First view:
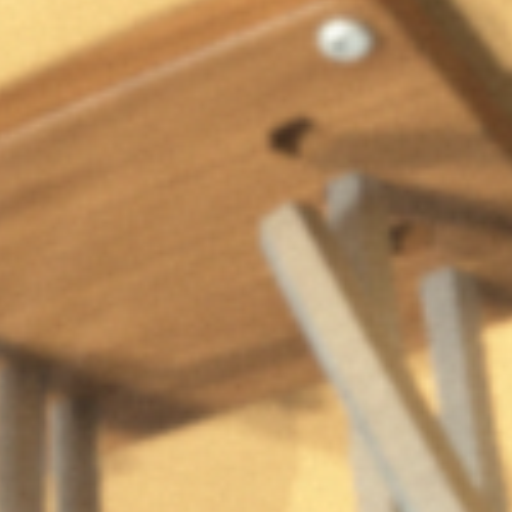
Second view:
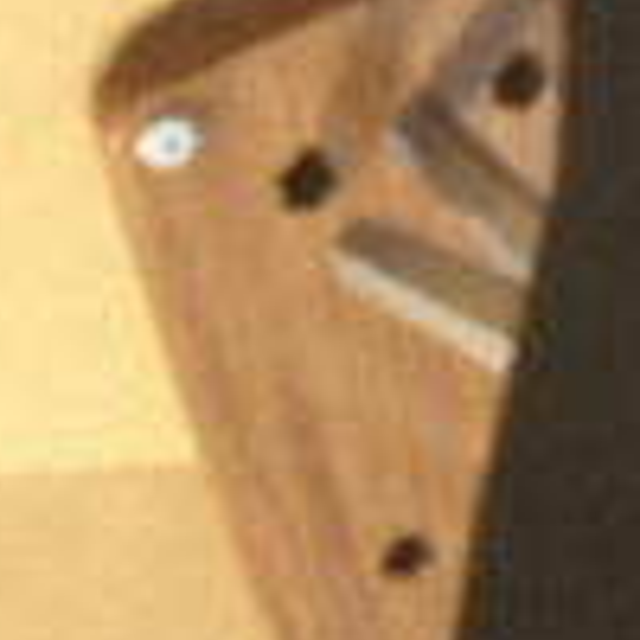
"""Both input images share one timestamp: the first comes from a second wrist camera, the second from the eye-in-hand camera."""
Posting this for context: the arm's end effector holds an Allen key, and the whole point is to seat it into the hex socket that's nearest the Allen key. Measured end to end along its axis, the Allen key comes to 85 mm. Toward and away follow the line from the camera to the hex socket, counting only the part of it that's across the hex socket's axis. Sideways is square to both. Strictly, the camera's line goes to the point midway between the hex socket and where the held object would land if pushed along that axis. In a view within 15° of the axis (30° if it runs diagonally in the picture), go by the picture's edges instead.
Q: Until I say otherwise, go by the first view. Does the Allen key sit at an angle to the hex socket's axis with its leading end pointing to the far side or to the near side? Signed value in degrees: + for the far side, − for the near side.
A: 9

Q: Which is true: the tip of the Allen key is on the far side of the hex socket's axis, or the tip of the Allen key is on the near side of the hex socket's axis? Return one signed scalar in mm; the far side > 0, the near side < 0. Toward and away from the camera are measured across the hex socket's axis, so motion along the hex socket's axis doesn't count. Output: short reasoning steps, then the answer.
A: The first view: leading end at [287, 222], hex socket at [301, 138]
The second view: leading end at [362, 248], hex socket at [310, 179]
Let g be the gap along the axis, d the offset away from the first view's camera, and s the offset to the right in the first view
s ≈ -2.2 mm
In the first view it looks 9.3 mm out along the axis: 0.81 g + 0.58 d = 9.3
In the second view it looks -0.8 mm across the axis (right is positive): 0.65 d + 0.76 s = -0.8
Solving: g = 10.5 mm, d = 1.3 mm
So: 1.3

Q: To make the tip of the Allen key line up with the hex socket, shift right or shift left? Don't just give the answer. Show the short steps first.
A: Leading end at [287, 222], hex socket at [301, 138]
Gap along the axis ≈ 10.4 mm
Pushed straight in, it lands at [282, 146]
Its miss has a component of 19.3 px left
Scale that way ≈ 8.64 px/mm
Offset = 19.3 / 8.64 = 2.2 mm
So: right

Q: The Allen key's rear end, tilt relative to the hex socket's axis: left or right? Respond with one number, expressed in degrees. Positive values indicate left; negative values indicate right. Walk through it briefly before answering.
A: Leading end at [287, 222]
30 mm back along its center line: [397, 425]
If it were straight, that would be at [306, 468]
The difference has a component of 93.9 px right
At about 9.74 px/mm, that's 93.9 / 9.74 = 9.6 mm
Its rear end leans asin(9.6 / 30) = 19° that way, so its leading end points left
So: -19
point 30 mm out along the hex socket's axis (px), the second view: [453, 335]
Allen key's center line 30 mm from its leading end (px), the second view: [496, 319]
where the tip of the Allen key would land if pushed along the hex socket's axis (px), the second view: [316, 197]
